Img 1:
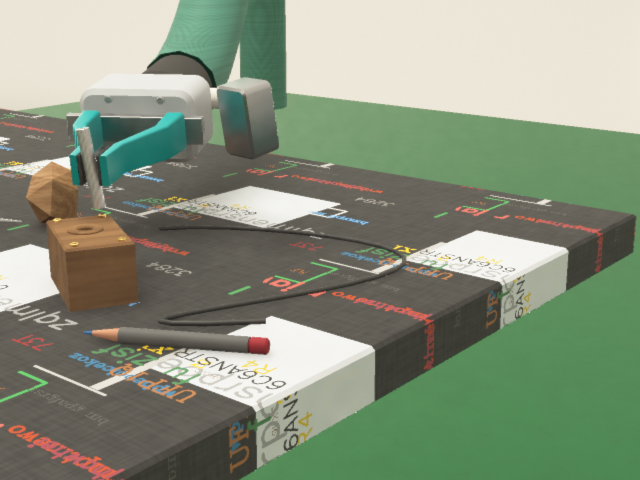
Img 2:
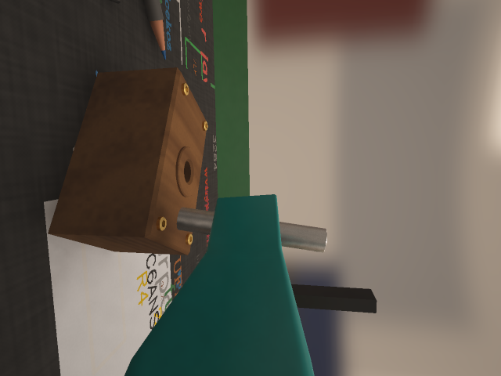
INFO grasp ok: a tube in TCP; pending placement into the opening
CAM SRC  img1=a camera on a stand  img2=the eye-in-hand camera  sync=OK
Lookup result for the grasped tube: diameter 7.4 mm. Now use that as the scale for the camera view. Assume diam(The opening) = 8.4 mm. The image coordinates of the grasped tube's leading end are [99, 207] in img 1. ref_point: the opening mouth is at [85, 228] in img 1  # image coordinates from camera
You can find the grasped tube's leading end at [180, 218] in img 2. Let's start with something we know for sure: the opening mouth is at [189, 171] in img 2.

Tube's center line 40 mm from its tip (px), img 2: [306, 237]
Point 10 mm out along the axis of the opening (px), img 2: [214, 171]
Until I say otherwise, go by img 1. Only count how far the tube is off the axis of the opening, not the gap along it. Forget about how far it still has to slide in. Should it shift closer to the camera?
Yes
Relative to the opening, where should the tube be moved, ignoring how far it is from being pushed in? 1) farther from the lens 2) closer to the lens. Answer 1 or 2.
2
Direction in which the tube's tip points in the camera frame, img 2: [-0.99, -0.14, 0.08]
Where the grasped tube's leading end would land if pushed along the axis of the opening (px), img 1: [100, 216]
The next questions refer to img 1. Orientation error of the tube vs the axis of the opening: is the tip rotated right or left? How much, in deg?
Right, 8°
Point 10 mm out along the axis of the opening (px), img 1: [83, 210]
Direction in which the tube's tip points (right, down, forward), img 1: [0.16, 0.96, 0.24]
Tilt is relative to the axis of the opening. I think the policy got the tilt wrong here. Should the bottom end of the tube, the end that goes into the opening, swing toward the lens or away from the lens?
away
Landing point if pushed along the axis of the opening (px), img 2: [166, 218]
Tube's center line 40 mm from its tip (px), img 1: [84, 138]
